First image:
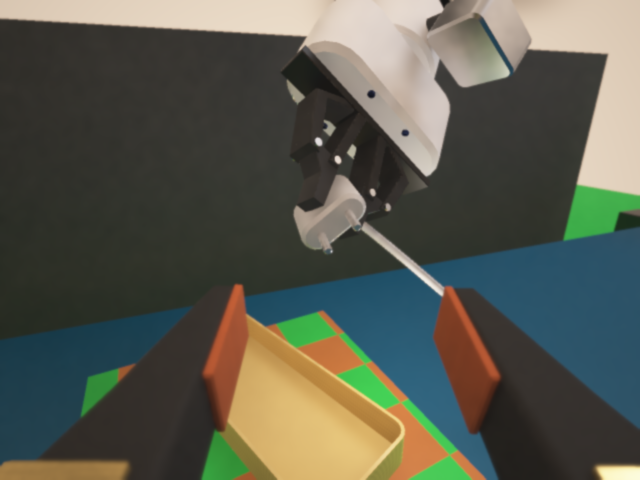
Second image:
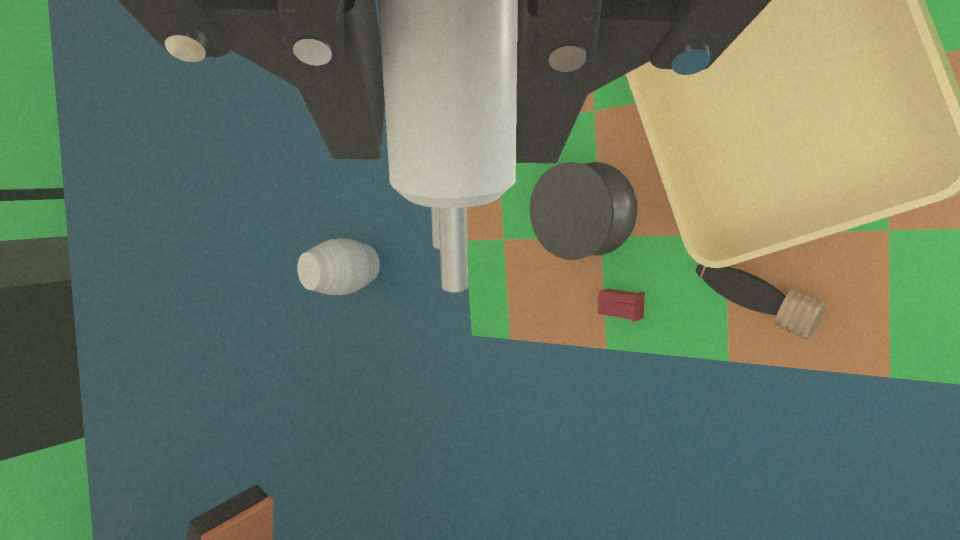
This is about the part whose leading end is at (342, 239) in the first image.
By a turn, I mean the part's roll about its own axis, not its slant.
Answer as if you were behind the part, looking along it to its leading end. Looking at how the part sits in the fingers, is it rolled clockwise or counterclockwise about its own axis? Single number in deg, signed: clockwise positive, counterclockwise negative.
-7
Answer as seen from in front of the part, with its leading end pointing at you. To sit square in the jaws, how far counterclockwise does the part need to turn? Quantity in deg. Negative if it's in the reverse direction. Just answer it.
7
